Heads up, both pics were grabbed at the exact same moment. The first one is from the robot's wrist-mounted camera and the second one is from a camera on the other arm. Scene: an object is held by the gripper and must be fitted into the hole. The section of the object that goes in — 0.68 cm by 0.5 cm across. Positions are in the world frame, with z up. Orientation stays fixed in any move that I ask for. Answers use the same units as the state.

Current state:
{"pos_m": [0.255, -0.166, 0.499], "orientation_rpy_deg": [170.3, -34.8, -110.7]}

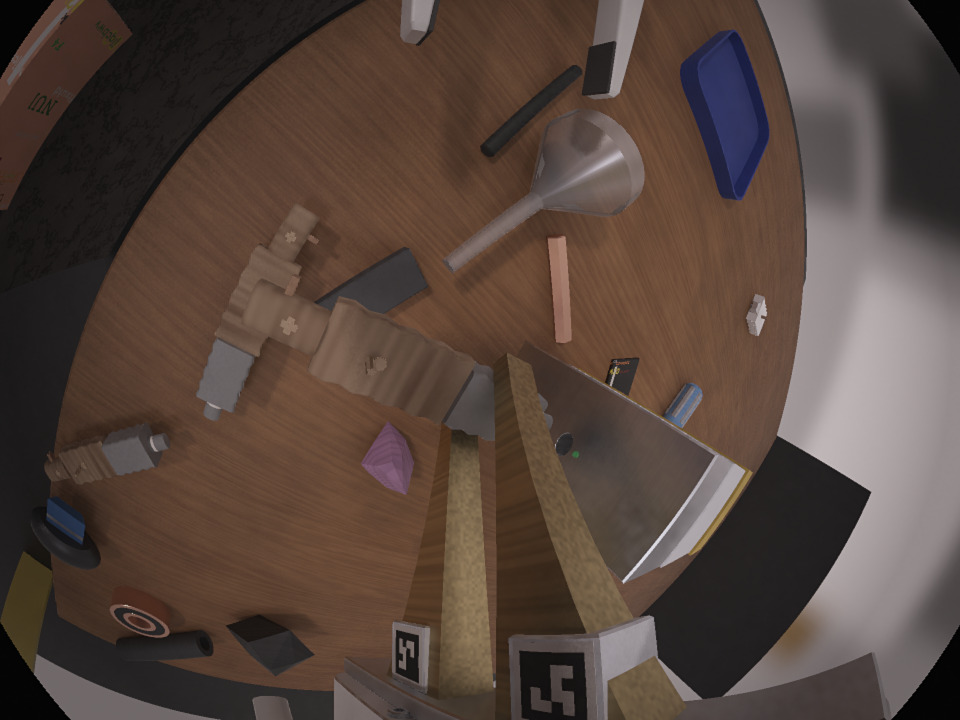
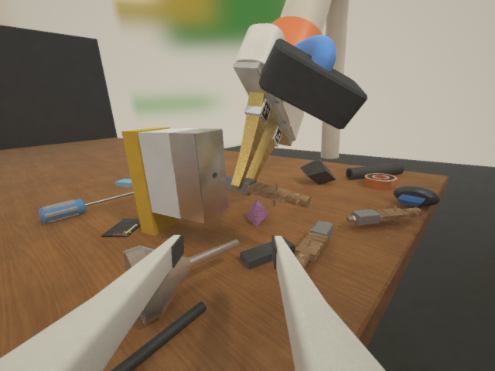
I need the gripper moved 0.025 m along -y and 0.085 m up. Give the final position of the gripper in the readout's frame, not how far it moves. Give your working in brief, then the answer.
Now at [0.255, -0.166, 0.499]
Move by [0.000, -0.025, 0.085]
x: 0.255 + 0.000 = 0.255
y: -0.166 - 0.025 = -0.191
z: 0.499 + 0.085 = 0.584
Answer: [0.255, -0.191, 0.584]
